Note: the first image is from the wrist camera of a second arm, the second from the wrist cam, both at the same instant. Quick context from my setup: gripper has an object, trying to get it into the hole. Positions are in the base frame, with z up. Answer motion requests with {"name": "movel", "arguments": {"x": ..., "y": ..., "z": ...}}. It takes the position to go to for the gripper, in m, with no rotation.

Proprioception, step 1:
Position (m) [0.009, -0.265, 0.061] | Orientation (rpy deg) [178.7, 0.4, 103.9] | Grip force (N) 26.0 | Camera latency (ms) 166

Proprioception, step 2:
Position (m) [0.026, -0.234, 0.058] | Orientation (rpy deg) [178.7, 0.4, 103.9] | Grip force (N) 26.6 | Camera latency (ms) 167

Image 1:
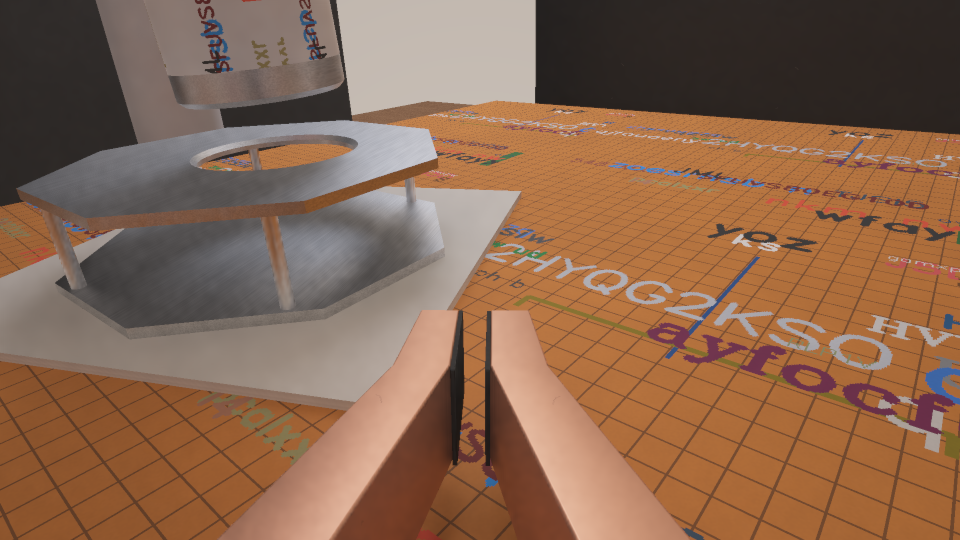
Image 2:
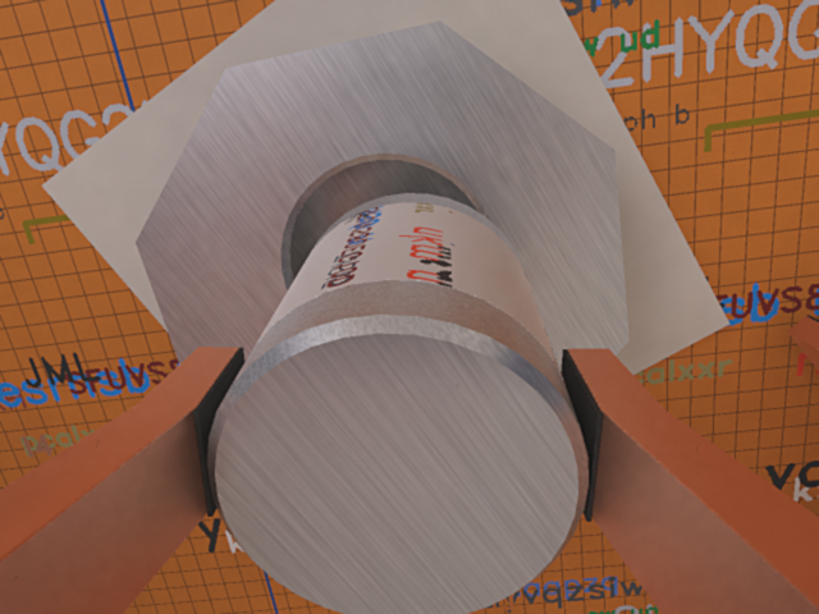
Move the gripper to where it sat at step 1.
{"name": "movel", "arguments": {"x": 0.009, "y": -0.265, "z": 0.061}}
